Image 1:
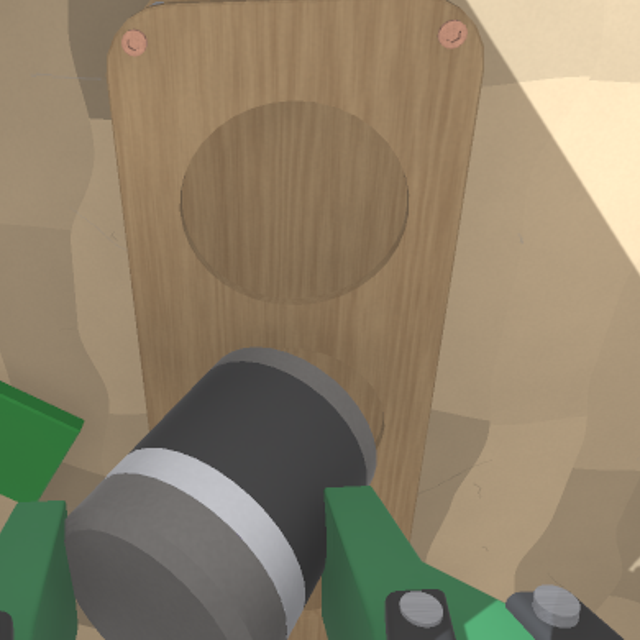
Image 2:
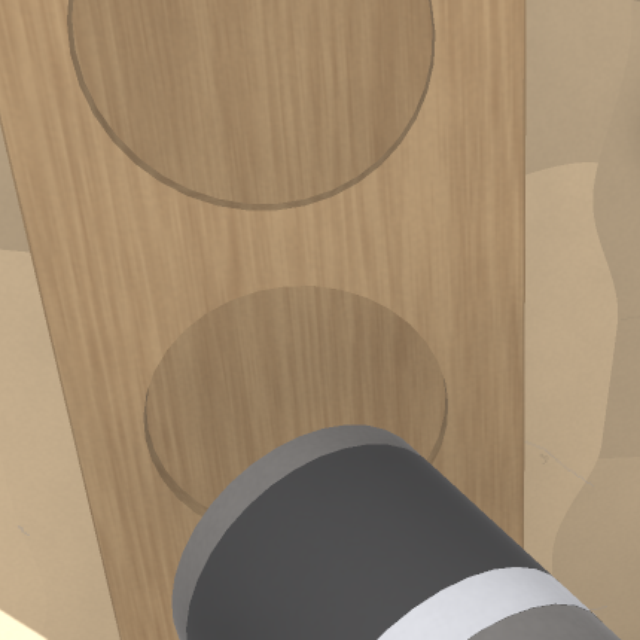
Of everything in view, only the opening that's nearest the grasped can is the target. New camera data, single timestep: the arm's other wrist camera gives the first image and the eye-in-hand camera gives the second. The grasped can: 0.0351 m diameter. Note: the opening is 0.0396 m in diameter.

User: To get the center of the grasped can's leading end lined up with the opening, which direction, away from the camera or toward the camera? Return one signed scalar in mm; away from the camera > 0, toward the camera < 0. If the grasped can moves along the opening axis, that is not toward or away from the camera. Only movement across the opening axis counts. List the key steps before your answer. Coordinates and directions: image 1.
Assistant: Image 1: leading end at (290, 421), opening at (287, 422)
Image 2: leading end at (305, 543), opening at (300, 421)
Let g be the gap along the axis, d the offset away from image 1's camera, and s the offset to the right in image 1
s ≈ 0.4 mm
In image 1 it looks -0.2 mm out along the axis: 0.7 g + 0.72 d = -0.2
In image 2 it looks 15.0 mm out along the axis: 0.56 g - 0.83 d + 0.08 s = 15.0
Solving: g = 10.8 mm, d = -10.8 mm
So: 10.8

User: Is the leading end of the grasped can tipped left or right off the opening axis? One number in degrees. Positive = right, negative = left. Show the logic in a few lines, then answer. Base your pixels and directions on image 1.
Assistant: Leading end at (290, 421)
30 mm back along its center line: (204, 538)
If it were straight, that would be at (288, 565)
The difference has a component of 86.0 px left
At about 6.55 px/mm, that's 86.0 / 6.55 = 13.1 mm
Its back end leans asin(13.1 / 30) = 26° that way, so its leading end points right
So: 26

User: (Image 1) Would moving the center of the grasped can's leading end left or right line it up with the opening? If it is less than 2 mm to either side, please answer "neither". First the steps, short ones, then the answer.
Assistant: Leading end at (290, 421), opening at (287, 422)
Gap along the axis ≈ 10.9 mm
Pushed straight in, it lands at (290, 383)
Its miss has a component of 2.2 px right
Scale that way ≈ 4.88 px/mm
Offset = 2.2 / 4.88 = 0.5 mm
So: neither

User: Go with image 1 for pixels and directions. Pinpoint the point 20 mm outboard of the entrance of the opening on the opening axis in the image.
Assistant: (286, 500)

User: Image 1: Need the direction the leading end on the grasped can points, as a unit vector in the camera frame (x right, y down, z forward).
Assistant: [0.55, -0.42, 0.72]

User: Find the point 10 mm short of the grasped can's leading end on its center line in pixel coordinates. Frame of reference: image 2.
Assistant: (344, 593)

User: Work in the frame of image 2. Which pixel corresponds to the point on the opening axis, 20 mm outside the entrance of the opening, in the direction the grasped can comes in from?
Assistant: (301, 524)

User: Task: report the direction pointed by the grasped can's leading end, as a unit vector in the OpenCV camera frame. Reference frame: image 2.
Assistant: [-0.58, -0.31, 0.75]

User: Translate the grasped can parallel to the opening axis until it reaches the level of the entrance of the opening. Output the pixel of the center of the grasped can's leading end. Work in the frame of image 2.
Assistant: (304, 487)
